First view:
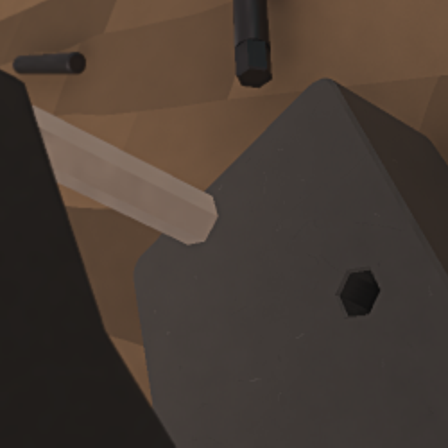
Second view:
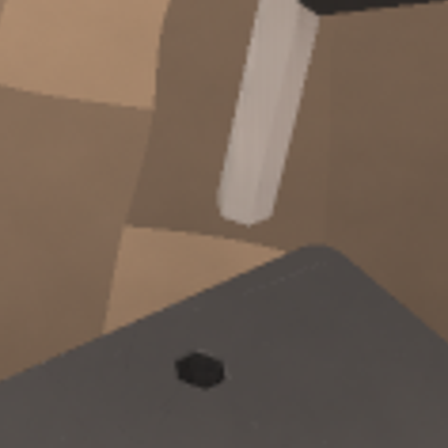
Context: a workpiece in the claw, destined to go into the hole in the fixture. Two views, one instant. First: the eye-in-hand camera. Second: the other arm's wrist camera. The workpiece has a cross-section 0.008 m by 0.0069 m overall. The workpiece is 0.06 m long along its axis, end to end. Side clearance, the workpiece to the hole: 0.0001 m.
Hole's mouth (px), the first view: [357, 292]
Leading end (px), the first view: [200, 220]
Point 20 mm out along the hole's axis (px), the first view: [264, 245]
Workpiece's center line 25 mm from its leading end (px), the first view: [60, 151]
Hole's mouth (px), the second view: [201, 368]
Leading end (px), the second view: [244, 206]
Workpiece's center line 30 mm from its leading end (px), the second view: [286, 21]
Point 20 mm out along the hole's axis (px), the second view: [223, 271]
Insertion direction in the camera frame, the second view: [-0.01, 0.66, 0.75]
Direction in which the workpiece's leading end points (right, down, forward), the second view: [-0.01, 0.66, 0.75]
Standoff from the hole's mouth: 32.3 mm
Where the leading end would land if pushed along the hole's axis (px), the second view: [206, 369]
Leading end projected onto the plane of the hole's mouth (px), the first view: [356, 297]
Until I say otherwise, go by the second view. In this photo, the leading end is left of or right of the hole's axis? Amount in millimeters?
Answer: Right, 0.8 mm
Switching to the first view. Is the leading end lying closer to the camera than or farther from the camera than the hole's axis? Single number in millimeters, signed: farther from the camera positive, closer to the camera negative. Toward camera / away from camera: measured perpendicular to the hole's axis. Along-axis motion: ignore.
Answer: -0.2
